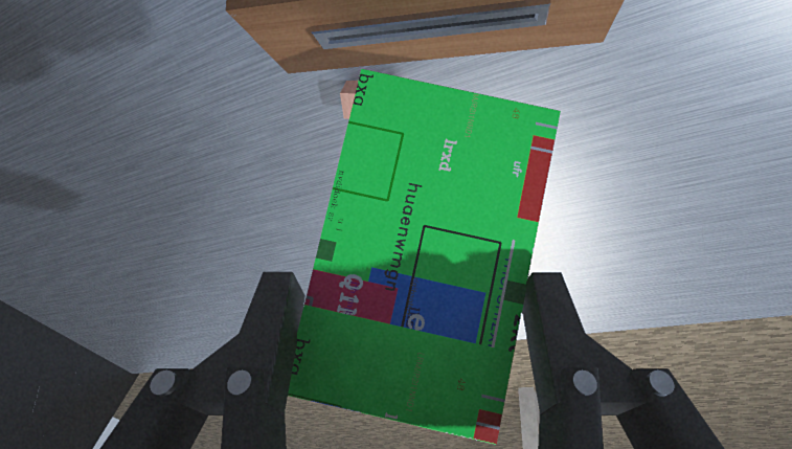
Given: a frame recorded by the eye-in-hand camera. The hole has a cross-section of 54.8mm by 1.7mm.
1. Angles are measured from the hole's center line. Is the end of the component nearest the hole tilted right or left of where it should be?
right
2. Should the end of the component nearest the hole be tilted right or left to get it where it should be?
left
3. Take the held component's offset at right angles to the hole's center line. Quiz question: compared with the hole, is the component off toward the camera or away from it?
Away from it
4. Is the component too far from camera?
Yes
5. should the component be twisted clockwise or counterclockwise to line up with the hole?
counterclockwise
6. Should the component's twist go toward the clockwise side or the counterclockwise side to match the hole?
counterclockwise
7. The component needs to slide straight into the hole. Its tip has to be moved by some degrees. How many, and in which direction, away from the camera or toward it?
2 degrees, away from the camera.
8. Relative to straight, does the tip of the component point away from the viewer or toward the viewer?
toward
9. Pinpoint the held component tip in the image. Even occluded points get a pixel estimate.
[460, 89]
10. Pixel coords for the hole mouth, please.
[426, 29]
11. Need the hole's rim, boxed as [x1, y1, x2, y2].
[328, 15, 533, 42]
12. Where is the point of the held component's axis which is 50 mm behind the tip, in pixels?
[420, 275]
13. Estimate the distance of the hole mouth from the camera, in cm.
11.4 cm
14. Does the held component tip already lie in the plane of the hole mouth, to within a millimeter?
no
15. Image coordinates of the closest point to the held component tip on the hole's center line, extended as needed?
[426, 83]
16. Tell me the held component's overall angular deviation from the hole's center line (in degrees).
13 degrees
